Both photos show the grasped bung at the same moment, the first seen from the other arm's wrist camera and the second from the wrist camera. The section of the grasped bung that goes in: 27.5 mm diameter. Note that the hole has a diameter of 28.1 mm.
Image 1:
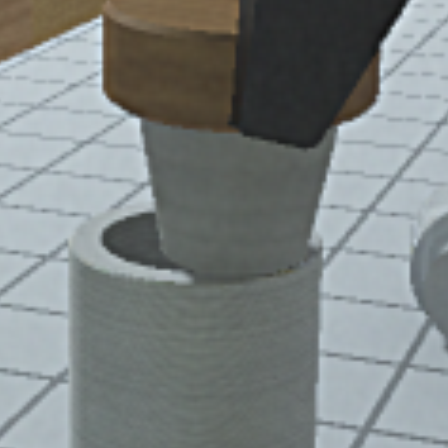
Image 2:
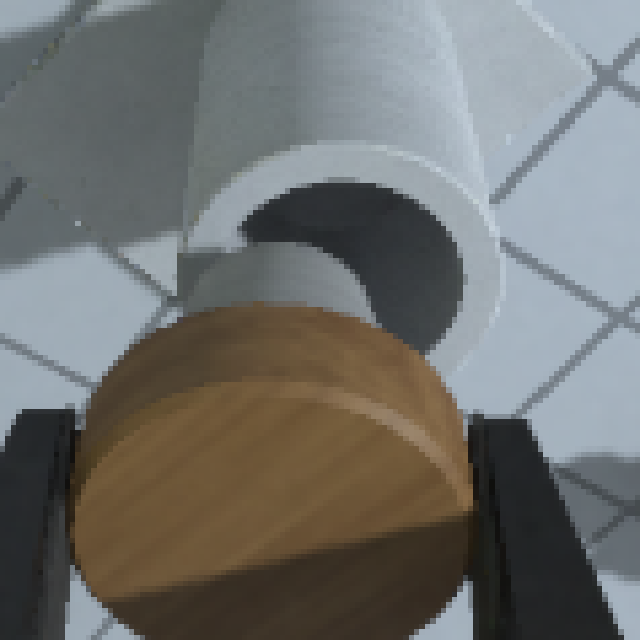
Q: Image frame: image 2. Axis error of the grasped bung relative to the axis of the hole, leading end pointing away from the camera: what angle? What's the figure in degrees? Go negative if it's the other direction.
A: 0
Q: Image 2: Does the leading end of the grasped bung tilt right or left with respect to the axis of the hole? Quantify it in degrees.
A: right, 1°
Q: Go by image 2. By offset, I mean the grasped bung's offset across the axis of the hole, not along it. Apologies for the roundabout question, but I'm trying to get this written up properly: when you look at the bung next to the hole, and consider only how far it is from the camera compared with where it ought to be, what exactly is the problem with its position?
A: It's too far from the camera
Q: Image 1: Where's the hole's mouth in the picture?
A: (196, 237)
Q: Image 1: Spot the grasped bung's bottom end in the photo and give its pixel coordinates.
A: (234, 249)
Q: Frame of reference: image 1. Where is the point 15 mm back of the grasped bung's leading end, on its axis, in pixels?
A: (238, 148)
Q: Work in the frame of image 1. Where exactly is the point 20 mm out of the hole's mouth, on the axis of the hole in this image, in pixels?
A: (199, 105)
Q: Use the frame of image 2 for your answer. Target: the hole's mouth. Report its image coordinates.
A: (339, 288)
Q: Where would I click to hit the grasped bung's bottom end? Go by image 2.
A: (278, 316)
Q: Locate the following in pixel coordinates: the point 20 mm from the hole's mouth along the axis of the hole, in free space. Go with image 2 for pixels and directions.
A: (345, 401)
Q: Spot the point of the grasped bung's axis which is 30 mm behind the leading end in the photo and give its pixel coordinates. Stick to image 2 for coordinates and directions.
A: (271, 502)
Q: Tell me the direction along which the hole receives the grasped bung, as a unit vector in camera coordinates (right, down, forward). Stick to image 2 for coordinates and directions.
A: [0.02, -0.57, 0.82]
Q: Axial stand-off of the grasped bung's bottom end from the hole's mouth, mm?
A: 0.3 mm
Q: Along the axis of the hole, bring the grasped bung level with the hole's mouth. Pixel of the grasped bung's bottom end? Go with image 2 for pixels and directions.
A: (278, 314)
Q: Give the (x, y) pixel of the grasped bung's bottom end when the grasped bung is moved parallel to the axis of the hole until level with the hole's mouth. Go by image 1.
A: (234, 251)
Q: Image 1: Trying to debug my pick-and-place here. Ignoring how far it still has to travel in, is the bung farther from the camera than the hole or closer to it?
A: Closer
